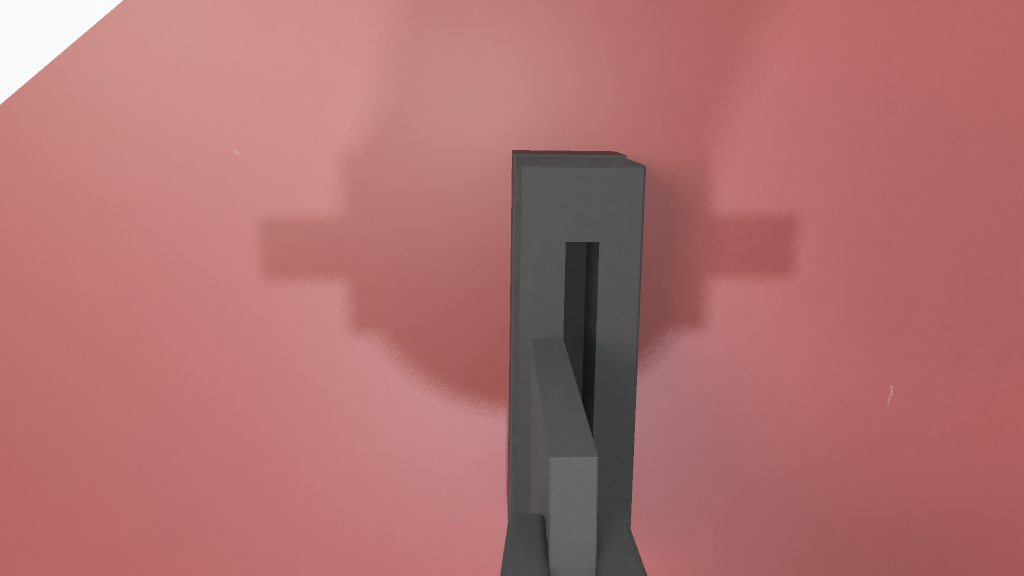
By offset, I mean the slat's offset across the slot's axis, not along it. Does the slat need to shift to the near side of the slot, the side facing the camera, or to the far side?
near
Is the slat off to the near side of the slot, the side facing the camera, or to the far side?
far
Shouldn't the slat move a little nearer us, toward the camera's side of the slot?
Yes
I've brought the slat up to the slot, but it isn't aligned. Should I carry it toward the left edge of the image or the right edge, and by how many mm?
The right edge, 10.7 mm
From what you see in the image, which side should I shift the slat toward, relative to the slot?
The right
